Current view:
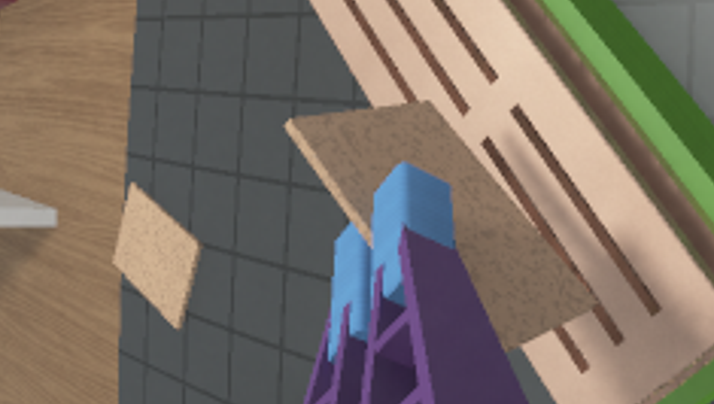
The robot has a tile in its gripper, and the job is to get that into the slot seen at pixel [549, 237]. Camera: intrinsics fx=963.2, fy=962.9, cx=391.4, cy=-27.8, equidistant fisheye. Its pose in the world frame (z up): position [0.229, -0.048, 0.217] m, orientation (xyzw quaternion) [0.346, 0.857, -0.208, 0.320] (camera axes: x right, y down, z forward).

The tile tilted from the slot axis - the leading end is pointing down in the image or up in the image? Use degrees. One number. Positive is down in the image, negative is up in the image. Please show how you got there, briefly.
Leading end at (507, 201)
30 mm back along its center line: (408, 229)
If it were straight, that would be at (405, 208)
The difference has a component of 21.7 px down in the image
At about 5.62 px/mm, that's 21.7 / 5.62 = 3.9 mm
Its rear end leans asin(3.9 / 30) = 7° that way, so its leading end points up in the image
So: -7
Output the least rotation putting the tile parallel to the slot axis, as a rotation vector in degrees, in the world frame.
[6, -4, 0]
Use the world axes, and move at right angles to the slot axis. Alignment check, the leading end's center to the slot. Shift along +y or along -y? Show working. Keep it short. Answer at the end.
Move down in the image ≈ 8.5 mm, along [0.54, 0.84, 0.00]
Move farther from the camera ≈ 3.1 mm, along [0.84, -0.54, 0.00]
y: 8.5 × 0.84 + 3.1 × -0.54 = 5.5 mm
So: +y
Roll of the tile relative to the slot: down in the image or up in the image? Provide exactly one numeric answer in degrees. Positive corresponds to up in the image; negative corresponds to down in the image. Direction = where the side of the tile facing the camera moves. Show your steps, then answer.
Across its leading end, its midline runs from (428, 104) to (594, 305)
Matched to the slot, that would run from (431, 99) to (590, 309)
So it's rolled about 3° up in the image
So: 3
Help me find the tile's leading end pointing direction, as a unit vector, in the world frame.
[-0.07, -0.11, -0.99]
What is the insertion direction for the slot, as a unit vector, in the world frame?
[0.00, 0.00, -1.00]
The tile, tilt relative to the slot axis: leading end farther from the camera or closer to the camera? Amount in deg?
0°
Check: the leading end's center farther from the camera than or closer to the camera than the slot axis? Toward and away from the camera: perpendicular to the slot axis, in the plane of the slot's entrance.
closer
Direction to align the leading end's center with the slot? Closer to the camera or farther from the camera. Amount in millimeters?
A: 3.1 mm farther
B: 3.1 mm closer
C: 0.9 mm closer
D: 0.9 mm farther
A
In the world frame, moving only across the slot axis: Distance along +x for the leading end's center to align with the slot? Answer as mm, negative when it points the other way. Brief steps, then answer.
Move down in the image ≈ 8.5 mm, along [0.54, 0.84, 0.00]
Move farther from the camera ≈ 3.1 mm, along [0.84, -0.54, 0.00]
x: 8.5 × 0.54 + 3.1 × 0.84 = 7.2 mm
So: 7.2
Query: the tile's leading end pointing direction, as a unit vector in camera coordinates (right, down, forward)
[0.68, 0.01, 0.74]
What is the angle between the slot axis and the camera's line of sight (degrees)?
35°
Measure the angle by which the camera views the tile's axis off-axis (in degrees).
37°
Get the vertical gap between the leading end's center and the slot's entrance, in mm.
17.8 mm
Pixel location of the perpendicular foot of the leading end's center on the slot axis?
(499, 244)
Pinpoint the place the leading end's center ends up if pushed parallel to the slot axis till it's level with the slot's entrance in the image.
(557, 196)
